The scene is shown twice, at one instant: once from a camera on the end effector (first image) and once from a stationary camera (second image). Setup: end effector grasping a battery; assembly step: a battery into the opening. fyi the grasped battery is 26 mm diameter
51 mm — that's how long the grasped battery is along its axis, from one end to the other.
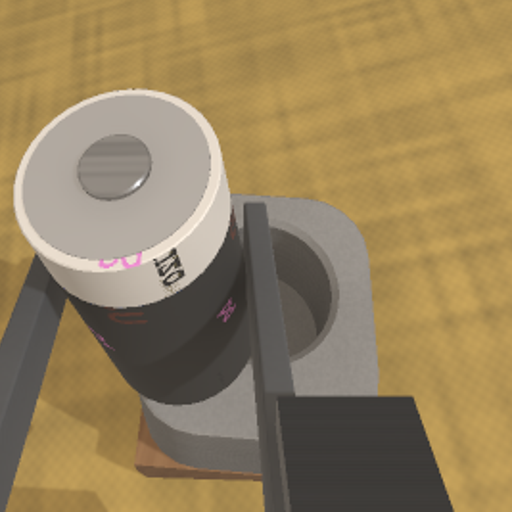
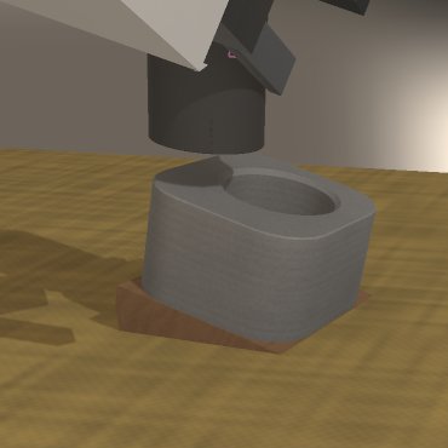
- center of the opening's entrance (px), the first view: (262, 286)
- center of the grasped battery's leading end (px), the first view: (183, 325)
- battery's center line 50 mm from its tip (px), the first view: (115, 169)
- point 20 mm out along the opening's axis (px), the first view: (269, 239)
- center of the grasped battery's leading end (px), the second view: (207, 141)
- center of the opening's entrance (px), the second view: (281, 190)
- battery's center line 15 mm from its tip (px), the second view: (207, 77)
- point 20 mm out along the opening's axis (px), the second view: (293, 114)
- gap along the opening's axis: 10.1 mm
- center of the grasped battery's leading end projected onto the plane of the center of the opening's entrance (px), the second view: (202, 180)
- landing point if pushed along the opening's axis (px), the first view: (184, 345)
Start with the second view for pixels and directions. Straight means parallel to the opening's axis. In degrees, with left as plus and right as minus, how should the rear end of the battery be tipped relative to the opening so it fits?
-7°
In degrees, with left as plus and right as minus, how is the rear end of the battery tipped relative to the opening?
+7°
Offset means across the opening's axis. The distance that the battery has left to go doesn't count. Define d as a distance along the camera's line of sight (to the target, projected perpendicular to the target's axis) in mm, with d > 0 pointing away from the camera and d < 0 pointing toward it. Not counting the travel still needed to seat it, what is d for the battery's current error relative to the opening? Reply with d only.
-3.5
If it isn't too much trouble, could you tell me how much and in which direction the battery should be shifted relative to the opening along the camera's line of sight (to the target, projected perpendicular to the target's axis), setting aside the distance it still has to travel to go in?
3.5 mm away from the camera
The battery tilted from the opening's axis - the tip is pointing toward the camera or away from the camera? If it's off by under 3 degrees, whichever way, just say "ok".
toward
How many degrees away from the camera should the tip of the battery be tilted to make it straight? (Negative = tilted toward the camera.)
4°
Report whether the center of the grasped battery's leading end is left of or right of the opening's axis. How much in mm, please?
left, 18.6 mm
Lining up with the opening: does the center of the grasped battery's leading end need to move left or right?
right
